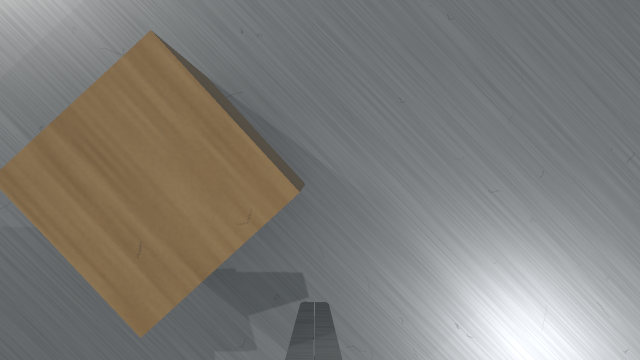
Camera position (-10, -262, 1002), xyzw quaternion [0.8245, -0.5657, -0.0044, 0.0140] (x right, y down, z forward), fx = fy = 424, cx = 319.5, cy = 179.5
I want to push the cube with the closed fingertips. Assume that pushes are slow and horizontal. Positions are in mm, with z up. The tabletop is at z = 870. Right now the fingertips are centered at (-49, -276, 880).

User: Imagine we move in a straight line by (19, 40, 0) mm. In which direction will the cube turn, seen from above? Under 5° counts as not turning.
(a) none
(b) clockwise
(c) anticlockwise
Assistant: a
